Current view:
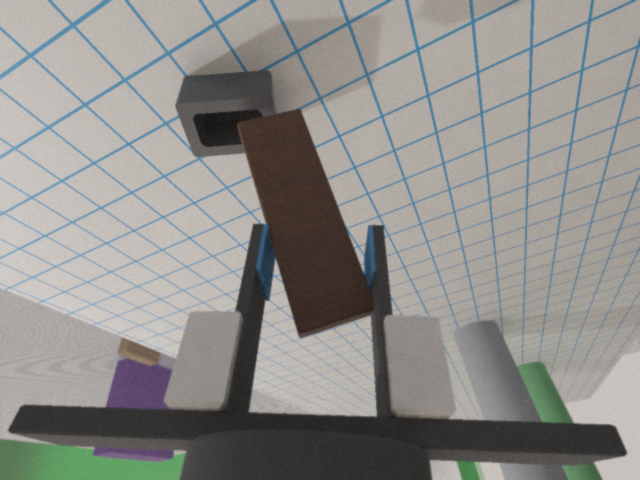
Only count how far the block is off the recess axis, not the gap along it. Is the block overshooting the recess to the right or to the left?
right
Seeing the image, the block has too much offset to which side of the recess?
The right
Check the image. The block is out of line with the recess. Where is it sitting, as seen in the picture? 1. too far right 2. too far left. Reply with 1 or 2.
1
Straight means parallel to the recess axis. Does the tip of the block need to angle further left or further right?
Further right
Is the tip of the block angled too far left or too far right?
Too far left
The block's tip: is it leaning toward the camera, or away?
toward
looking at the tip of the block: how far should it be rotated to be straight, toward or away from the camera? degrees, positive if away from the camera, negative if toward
+14°
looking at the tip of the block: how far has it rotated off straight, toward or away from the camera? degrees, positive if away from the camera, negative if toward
-14°
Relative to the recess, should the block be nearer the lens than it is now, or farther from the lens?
Farther
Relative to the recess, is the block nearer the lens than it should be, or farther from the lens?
Nearer
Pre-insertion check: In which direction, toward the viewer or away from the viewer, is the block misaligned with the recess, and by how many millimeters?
Toward the viewer, 11 mm
